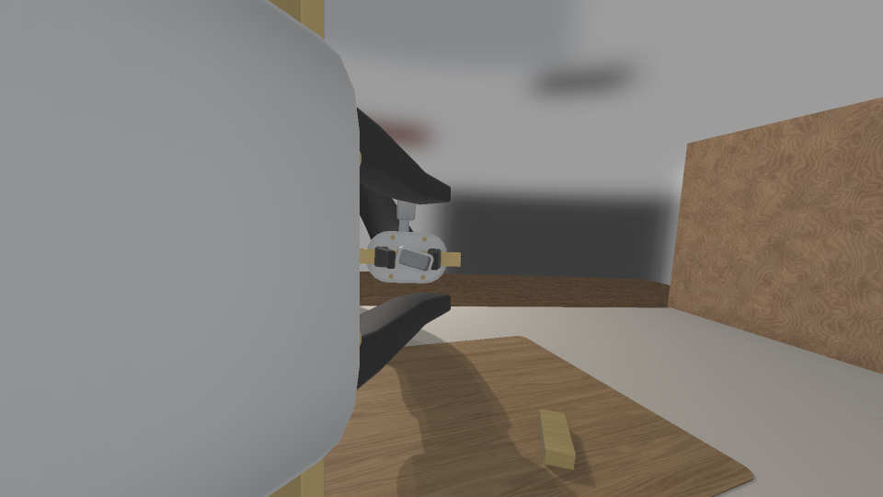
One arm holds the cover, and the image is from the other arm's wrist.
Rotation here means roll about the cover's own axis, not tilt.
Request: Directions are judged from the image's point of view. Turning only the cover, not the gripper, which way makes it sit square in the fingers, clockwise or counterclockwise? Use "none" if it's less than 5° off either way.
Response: Counterclockwise
